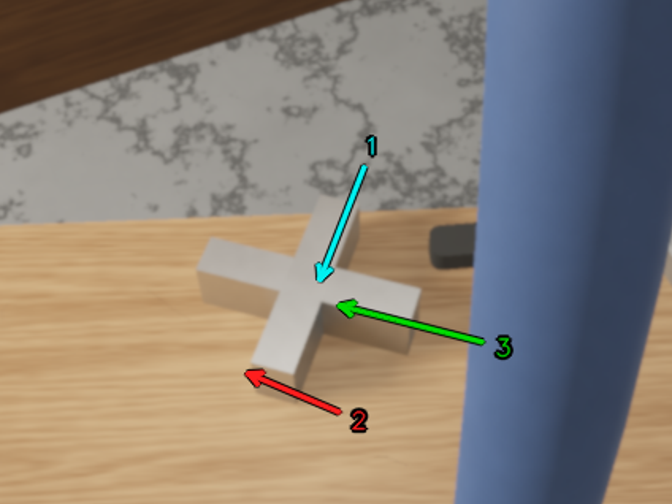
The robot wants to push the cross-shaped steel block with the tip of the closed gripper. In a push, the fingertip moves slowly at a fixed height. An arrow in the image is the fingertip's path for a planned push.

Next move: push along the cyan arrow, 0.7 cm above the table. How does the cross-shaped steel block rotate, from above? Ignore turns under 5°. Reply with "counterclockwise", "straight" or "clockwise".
straight
